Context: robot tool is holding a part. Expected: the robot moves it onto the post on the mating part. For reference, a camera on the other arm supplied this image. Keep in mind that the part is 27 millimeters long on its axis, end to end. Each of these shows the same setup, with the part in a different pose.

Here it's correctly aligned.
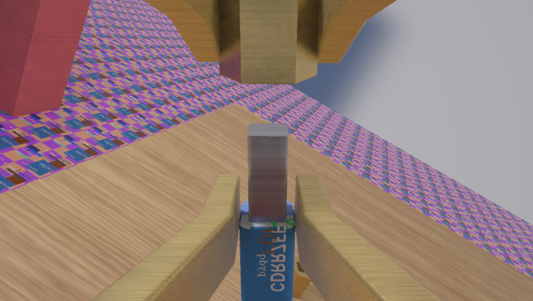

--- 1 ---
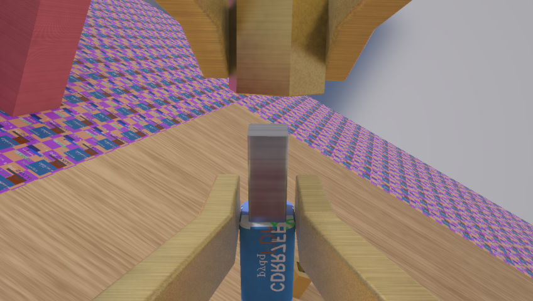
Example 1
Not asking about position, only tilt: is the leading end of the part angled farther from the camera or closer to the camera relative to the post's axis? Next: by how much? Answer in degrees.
Closer, 8°
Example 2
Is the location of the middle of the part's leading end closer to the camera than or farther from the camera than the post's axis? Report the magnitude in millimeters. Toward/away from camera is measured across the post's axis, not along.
Closer, 3.9 mm
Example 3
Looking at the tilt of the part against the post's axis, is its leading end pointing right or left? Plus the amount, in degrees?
Left, 1°
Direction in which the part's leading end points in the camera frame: [-0.02, 0.97, 0.25]
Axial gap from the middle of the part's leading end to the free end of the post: 13.2 mm
